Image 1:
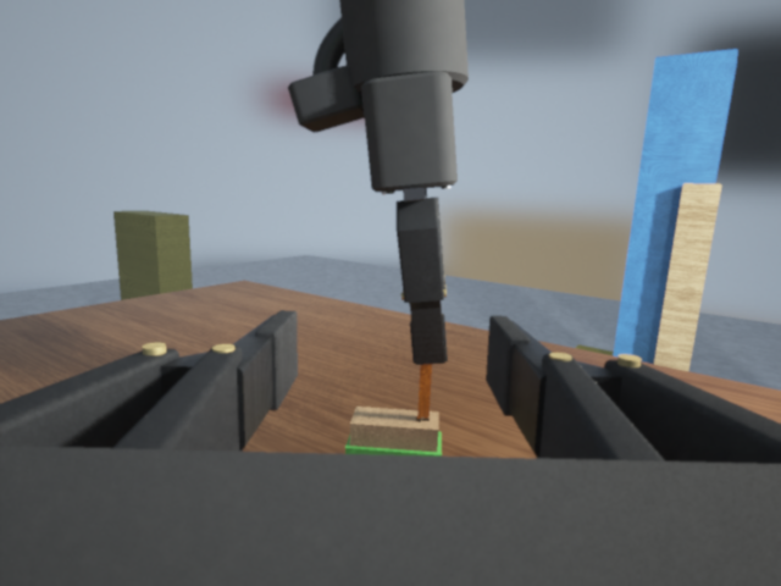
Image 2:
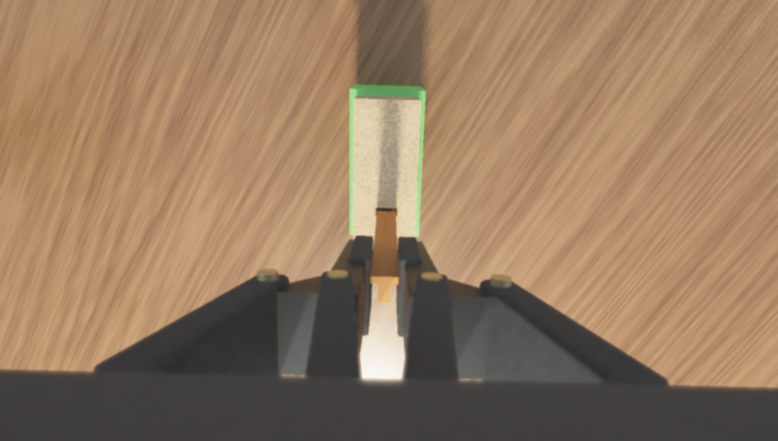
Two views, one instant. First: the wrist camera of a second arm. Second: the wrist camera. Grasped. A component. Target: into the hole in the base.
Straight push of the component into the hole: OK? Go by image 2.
Yes. It's lined up and straight, so slide it straight in.
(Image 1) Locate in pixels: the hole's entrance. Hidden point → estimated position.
x=422, y=419
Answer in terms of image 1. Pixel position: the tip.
x=423, y=416
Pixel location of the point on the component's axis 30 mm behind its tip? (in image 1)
x=425, y=374
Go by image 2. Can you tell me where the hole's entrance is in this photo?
x=386, y=218
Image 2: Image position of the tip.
x=386, y=220
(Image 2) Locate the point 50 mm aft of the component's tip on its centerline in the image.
x=384, y=273
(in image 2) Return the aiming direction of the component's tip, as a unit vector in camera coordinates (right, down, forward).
[0.00, -0.31, 0.95]
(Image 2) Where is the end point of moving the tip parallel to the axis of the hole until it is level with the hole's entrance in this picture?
x=386, y=219
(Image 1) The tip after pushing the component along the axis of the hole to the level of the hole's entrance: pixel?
x=423, y=419
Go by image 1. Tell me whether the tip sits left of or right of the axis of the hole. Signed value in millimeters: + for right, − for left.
0
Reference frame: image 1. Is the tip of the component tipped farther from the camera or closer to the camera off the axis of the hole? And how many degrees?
0°
